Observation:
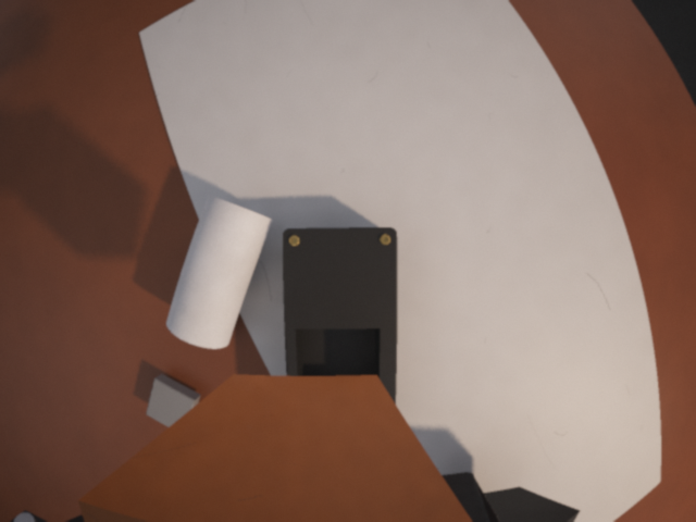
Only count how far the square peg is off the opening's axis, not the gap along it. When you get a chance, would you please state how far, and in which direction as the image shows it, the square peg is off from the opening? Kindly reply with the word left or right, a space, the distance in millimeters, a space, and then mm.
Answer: left 8 mm
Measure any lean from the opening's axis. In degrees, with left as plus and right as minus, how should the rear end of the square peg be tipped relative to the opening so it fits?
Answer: +2°
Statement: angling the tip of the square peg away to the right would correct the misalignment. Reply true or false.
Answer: true
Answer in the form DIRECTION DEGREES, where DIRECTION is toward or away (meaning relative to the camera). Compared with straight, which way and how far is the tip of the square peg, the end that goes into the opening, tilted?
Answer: away 7
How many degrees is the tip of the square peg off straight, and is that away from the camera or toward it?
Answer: 7°, away from the camera
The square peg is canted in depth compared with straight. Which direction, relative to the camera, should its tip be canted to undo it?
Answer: Toward the camera
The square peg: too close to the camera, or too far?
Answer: Too close
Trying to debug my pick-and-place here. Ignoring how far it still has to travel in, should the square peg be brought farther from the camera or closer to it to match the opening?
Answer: Farther
